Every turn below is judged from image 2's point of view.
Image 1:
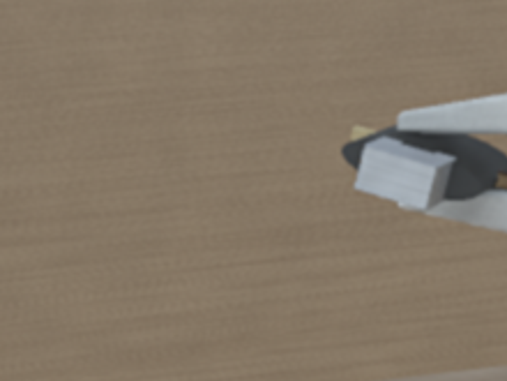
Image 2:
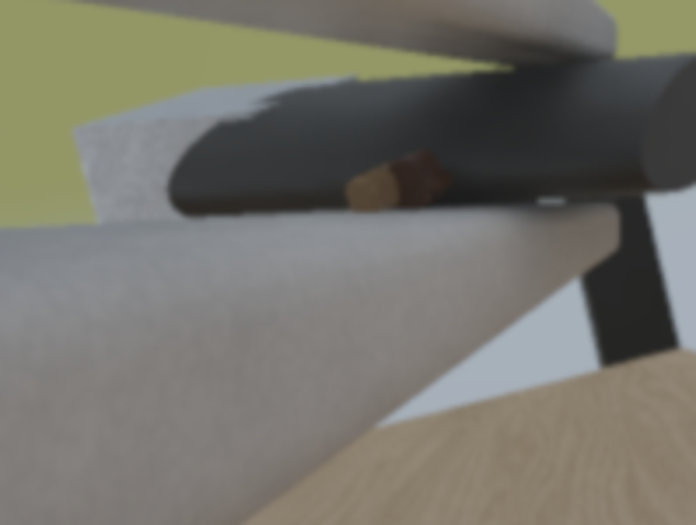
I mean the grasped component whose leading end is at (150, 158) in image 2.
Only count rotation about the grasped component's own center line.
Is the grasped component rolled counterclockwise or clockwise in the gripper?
Counterclockwise
